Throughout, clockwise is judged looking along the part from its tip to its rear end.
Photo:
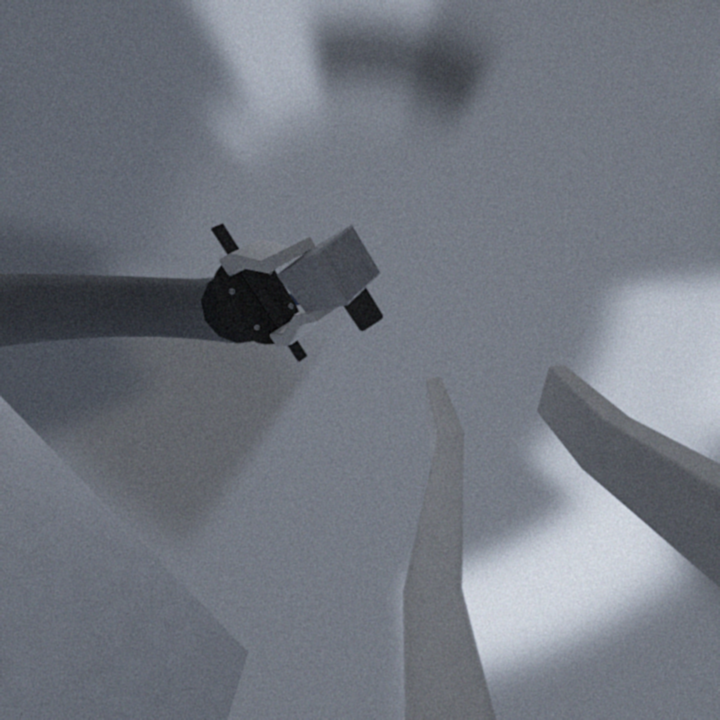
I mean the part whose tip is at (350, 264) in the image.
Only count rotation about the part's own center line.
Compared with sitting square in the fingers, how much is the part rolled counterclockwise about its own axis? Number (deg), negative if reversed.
8
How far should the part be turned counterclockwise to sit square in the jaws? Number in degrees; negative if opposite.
-8
